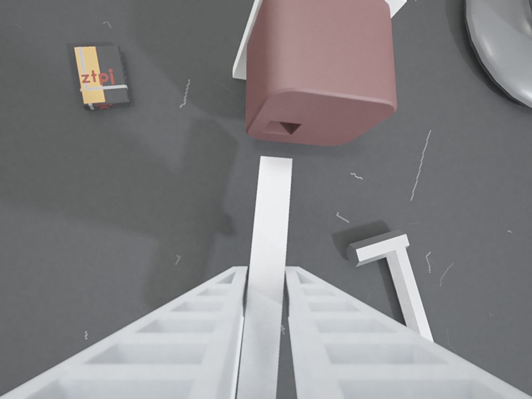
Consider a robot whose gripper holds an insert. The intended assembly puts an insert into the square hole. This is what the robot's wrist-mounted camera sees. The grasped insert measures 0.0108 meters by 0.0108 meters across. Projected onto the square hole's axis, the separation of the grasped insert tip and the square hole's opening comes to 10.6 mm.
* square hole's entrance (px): (281, 128)
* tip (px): (276, 163)
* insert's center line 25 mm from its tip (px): (270, 231)
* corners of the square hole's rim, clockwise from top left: (270, 120), (302, 124), (290, 135), (261, 132)
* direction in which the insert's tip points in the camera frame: [0.09, -0.95, 0.29]
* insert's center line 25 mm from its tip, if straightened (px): (276, 233)
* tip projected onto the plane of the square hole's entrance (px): (275, 135)
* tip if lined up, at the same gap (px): (281, 158)

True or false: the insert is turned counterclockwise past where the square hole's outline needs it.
True

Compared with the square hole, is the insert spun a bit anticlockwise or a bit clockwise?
anticlockwise

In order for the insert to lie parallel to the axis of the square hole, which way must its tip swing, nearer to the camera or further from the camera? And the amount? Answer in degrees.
nearer, 8 degrees

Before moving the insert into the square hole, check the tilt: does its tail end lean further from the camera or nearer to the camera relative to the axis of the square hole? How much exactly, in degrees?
nearer, 8 degrees

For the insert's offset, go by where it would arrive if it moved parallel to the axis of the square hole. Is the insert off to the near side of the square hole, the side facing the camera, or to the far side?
far

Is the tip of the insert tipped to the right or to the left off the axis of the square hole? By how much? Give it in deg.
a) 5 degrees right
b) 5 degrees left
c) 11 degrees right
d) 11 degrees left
a

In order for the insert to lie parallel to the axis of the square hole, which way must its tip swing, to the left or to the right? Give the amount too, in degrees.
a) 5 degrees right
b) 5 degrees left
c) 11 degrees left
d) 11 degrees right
b
